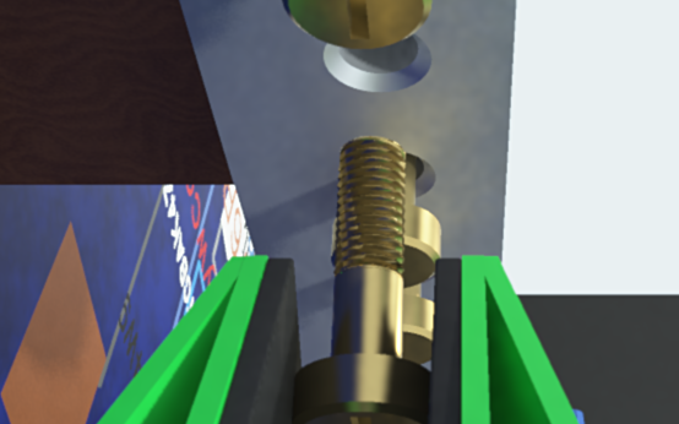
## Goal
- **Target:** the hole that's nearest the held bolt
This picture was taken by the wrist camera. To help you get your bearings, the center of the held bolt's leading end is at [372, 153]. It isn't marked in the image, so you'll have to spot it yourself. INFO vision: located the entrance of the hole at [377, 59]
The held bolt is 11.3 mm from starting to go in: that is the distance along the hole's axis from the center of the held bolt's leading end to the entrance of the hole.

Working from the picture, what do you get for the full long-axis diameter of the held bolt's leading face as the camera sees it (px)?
65 px

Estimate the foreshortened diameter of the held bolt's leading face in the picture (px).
35 px

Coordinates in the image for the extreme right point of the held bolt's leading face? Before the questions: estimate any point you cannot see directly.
[405, 154]

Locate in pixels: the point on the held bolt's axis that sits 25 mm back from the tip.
[364, 417]

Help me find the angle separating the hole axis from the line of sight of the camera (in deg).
51°

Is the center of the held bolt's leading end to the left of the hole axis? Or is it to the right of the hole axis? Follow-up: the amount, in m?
0.000 m

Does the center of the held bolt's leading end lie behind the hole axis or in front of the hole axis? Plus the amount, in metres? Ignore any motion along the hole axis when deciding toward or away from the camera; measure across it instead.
In front, 0.001 m

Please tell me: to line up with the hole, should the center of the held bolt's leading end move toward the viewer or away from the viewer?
Away

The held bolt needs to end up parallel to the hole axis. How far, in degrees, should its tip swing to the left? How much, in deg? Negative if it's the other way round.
-1

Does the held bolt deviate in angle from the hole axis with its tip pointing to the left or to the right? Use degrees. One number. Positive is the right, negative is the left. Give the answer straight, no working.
-1

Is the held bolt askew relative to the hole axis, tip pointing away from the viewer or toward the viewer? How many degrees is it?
Toward, 1°
